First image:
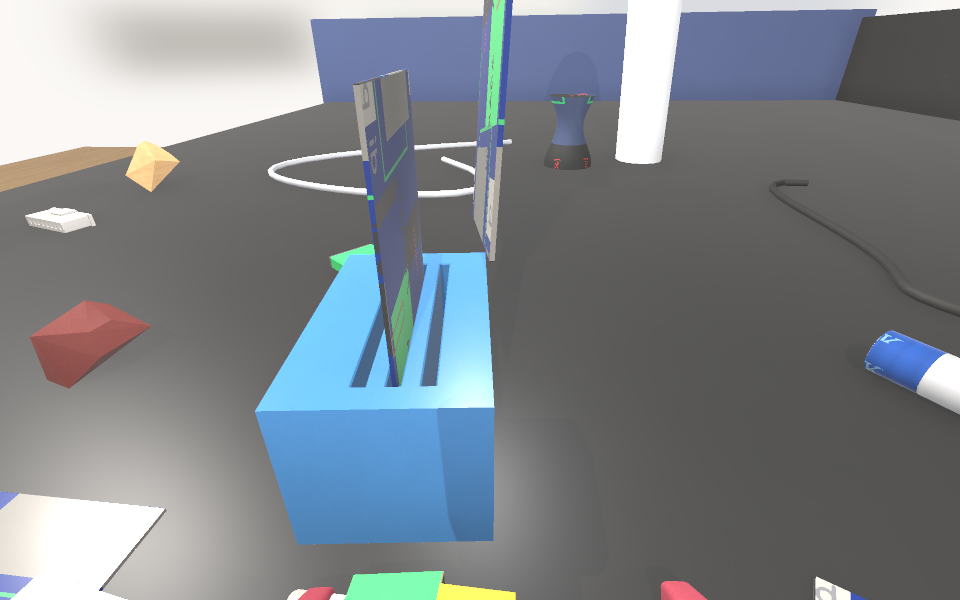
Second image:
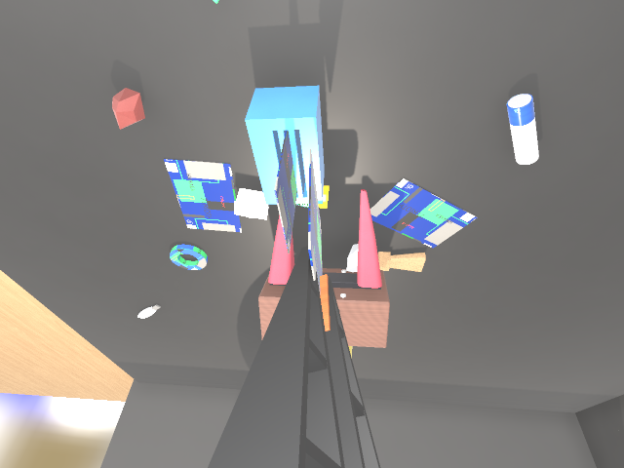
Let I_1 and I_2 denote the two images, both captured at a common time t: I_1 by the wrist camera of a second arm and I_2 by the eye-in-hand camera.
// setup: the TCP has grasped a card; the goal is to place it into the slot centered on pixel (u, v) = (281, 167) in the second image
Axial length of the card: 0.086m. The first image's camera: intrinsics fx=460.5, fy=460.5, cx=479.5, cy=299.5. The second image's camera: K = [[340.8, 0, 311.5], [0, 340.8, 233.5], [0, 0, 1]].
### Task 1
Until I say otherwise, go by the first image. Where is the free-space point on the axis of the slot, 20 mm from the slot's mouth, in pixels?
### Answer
[373, 233]
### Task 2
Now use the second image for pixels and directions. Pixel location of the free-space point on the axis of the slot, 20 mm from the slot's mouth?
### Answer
[277, 187]
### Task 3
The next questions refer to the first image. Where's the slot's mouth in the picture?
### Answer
[383, 311]
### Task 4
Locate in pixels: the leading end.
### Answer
[480, 233]
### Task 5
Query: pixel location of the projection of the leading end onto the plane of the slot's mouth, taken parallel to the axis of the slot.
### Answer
[481, 313]
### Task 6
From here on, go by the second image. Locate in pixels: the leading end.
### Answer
[315, 188]
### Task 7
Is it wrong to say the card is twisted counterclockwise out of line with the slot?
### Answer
No
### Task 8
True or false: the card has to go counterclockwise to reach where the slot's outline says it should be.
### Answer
False.
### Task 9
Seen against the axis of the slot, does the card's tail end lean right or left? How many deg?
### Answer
2 deg right
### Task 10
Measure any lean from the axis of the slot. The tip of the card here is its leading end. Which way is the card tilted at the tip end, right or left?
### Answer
Left
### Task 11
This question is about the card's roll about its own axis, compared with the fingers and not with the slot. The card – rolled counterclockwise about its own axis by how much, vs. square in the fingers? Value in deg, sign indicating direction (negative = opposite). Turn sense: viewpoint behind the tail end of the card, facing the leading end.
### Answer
-17
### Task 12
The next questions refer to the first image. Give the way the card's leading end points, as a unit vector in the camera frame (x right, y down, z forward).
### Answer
[-0.06, 0.95, 0.31]
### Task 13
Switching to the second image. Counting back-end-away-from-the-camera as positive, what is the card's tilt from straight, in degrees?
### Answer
-11 degrees
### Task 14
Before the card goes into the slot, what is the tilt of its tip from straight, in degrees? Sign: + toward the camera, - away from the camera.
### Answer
-11°
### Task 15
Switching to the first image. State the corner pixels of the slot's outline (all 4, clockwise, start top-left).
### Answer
[394, 264], [404, 264], [365, 386], [350, 386]
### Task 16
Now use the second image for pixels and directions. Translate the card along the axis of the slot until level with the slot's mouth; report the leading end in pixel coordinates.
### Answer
[317, 168]
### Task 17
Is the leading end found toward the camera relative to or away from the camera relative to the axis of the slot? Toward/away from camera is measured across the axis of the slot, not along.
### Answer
Toward
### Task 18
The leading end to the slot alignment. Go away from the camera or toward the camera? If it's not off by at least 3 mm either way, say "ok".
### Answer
Away
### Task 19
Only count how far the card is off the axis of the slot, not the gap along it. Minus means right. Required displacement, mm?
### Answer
23.5 mm
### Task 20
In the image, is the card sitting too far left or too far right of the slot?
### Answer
Right
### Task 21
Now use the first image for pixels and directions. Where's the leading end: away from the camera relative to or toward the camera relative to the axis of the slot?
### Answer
Toward
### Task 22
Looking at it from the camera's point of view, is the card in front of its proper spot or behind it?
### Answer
front
